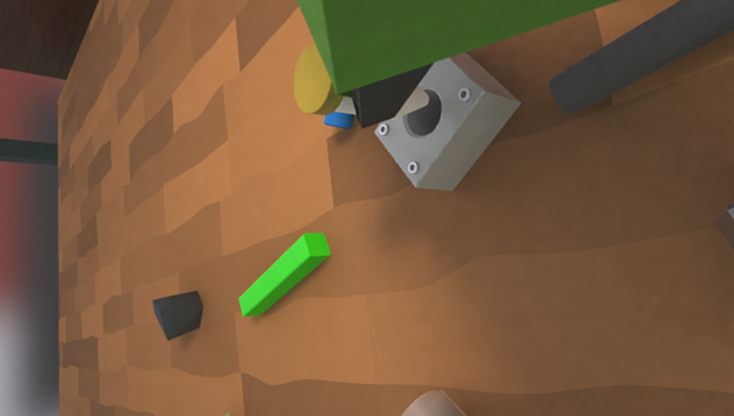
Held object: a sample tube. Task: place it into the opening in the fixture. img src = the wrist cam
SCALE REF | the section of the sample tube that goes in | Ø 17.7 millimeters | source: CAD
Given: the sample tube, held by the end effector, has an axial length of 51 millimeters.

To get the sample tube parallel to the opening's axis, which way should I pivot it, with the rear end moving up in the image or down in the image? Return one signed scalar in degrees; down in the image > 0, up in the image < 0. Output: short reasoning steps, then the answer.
Tip at (424, 100)
50 mm back along its center line: (313, 78)
If it were straight, that would be at (315, 70)
The difference has a component of 8.2 px down in the image
At about 3.35 px/mm, that's 8.2 / 3.35 = 2.4 mm
Its rear end leans asin(2.4 / 50) = 3° that way, so its tip points up in the image
=> -3
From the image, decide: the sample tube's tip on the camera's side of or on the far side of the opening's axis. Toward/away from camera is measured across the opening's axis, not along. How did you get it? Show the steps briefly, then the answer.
Tip at (424, 100), opening at (421, 112)
Gap along the axis ≈ 4.1 mm
Pushed straight in, it lands at (431, 102)
Its miss has a component of 7.1 px towards the camera
Scale that way ≈ 1.88 px/mm
Offset = 7.1 / 1.88 = 3.8 mm
=> Camera's side
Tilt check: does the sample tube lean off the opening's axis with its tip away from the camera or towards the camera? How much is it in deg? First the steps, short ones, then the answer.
If it were straight, the sample tube would be seen about 44° from end-on
It's seen about 44° from end-on
Its rear end leans 44 - 44 = 0°
=> 0 degrees
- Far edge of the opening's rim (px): (406, 108)
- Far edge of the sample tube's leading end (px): (420, 99)
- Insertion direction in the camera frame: [0.75, 0.03, 0.66]
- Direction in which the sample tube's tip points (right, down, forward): [0.76, -0.02, 0.64]
